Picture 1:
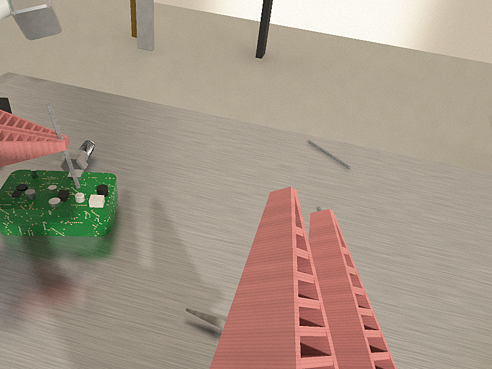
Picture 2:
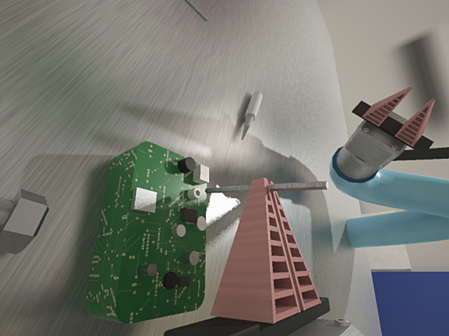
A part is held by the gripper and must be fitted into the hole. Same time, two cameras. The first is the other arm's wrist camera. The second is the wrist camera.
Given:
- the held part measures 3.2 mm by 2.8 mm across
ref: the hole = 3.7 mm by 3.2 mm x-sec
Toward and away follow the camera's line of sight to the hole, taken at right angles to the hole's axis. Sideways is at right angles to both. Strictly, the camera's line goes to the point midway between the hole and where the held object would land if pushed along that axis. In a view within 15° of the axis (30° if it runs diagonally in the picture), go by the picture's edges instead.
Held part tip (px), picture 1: (78, 187)
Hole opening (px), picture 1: (79, 194)
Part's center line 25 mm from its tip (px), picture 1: (67, 157)
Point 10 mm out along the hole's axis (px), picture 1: (77, 183)
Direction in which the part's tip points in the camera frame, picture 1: [0.07, 0.83, 0.55]
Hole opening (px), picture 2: (197, 192)
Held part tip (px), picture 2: (206, 190)
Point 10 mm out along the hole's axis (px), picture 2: (211, 189)
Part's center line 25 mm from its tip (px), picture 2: (243, 188)
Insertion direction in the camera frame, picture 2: [-0.79, 0.24, 0.56]
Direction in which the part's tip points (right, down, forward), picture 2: [-0.75, 0.09, 0.66]
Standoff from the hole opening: 6.6 mm
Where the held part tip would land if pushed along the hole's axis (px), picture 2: (197, 192)
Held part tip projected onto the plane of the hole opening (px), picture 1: (79, 194)

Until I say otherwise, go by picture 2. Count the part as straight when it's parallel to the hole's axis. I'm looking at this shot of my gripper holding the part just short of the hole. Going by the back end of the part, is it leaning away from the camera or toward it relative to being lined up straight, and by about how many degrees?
Toward the camera, 7°

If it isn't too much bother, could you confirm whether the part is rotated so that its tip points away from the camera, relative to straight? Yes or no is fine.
Yes

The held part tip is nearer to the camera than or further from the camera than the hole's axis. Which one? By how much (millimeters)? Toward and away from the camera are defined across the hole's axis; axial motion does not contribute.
0.0 mm

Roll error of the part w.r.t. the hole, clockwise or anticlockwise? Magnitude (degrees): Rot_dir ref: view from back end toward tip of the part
Hard to tell from this view: somewhere between 7° clockwise and 53° anticlockwise. A closer look or another angle would help.

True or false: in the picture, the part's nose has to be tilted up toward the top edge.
False

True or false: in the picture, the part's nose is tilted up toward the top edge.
True
